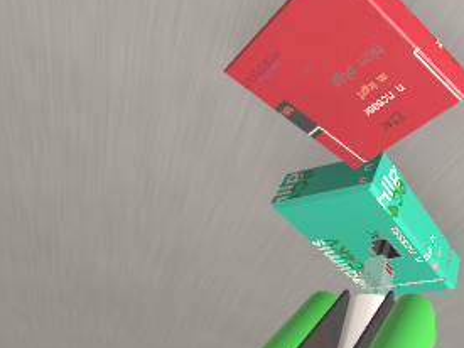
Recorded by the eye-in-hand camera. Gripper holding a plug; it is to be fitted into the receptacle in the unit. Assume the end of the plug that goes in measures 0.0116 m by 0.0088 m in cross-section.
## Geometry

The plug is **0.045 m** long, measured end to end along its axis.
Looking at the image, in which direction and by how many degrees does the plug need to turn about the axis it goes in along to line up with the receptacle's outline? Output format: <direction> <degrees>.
counterclockwise 16
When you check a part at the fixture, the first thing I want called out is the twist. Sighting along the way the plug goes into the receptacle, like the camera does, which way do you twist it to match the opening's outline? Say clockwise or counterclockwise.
counterclockwise
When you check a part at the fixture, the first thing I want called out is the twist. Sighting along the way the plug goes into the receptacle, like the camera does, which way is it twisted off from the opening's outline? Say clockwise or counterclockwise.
clockwise
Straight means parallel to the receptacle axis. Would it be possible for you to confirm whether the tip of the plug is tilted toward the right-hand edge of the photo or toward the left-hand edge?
It is tilted toward the left-hand edge.
